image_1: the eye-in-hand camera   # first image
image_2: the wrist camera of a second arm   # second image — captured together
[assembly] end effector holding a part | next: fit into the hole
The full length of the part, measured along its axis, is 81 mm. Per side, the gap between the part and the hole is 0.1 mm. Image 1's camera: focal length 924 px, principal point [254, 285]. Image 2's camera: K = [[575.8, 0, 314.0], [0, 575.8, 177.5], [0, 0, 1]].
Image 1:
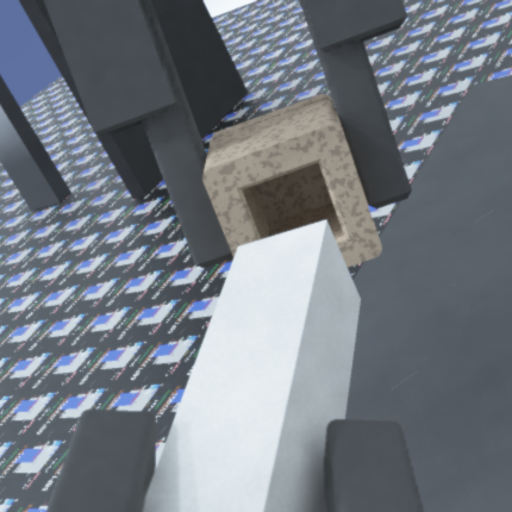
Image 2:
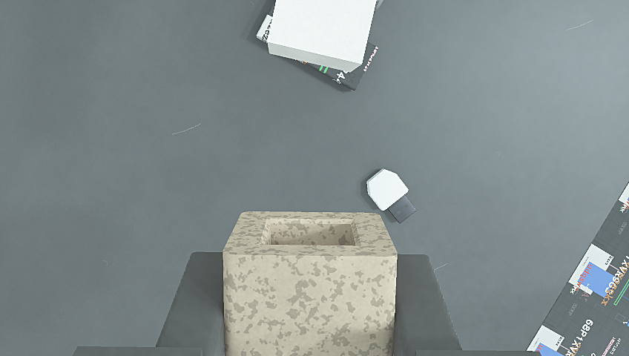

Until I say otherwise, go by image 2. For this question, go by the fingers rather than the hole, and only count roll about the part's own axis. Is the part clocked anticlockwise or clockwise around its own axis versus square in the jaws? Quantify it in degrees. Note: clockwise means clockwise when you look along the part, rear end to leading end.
anticlockwise, 26 deg
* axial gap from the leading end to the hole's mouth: 38 mm
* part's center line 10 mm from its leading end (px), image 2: [322, 11]
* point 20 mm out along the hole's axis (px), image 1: [296, 242]

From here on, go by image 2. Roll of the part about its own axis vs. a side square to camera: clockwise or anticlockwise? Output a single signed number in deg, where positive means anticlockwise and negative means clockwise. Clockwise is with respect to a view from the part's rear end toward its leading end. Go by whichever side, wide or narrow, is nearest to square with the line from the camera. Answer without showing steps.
2
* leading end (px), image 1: [299, 273]
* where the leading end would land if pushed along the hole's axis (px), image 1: [293, 214]
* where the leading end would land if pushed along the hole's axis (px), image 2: [310, 230]
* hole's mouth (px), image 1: [293, 214]
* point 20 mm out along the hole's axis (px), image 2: [311, 141]

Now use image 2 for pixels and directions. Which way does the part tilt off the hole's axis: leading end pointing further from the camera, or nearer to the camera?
nearer

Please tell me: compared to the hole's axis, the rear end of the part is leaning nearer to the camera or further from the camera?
further
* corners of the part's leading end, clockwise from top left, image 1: [238, 246], [326, 219], [360, 299], [274, 322]
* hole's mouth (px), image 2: [310, 230]

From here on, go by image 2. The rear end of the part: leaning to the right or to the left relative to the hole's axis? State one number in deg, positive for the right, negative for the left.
12
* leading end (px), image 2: [312, 58]
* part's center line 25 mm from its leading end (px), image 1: [282, 345]
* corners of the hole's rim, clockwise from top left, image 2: [270, 219], [350, 220], [356, 244], [263, 243]
